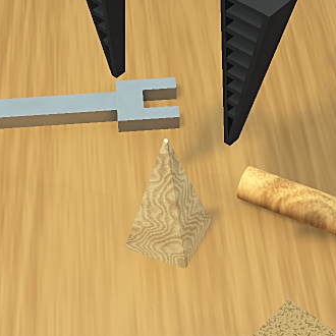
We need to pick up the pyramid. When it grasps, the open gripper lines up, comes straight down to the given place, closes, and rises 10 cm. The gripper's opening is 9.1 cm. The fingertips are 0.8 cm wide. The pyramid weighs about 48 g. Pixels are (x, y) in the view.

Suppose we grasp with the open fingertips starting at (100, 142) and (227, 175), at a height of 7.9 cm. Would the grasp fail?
No.
